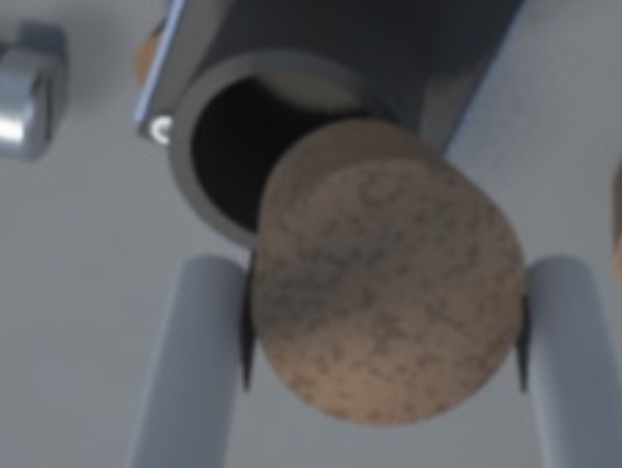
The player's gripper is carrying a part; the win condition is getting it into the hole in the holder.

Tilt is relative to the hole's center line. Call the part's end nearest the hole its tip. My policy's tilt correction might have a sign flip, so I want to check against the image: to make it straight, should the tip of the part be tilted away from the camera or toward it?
The tip should be tilted toward the camera.
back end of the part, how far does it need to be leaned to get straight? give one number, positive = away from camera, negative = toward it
+21°
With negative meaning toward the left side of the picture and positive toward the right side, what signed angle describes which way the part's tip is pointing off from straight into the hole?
-8°
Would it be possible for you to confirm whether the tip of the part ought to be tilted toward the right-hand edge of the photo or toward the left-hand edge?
It ought to be tilted toward the right-hand edge.
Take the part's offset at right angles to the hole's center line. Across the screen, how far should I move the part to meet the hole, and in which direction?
13 mm to the left
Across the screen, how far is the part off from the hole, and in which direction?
13 mm to the right
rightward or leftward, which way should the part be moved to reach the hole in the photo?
leftward
